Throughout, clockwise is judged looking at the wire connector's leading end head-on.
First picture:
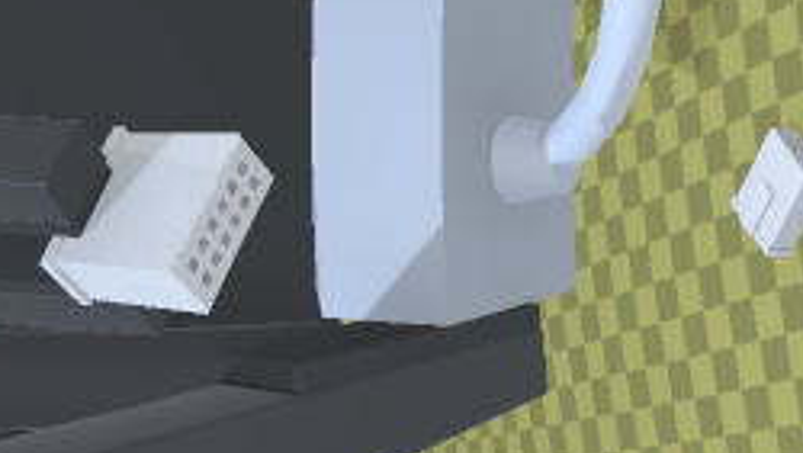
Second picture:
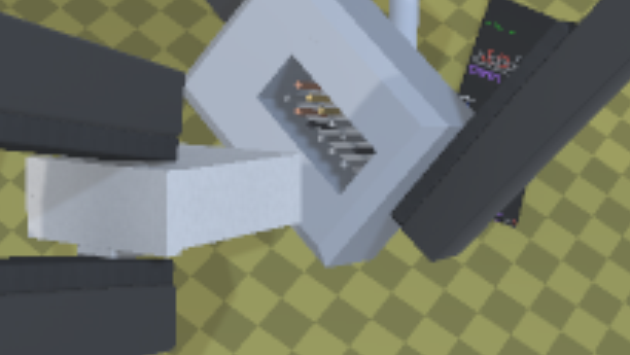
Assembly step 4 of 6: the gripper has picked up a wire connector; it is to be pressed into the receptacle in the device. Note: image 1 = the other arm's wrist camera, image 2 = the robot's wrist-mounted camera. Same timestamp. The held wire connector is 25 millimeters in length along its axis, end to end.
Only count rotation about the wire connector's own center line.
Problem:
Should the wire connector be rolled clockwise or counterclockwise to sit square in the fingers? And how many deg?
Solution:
3.3° clockwise
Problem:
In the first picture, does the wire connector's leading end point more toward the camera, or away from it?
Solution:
Toward
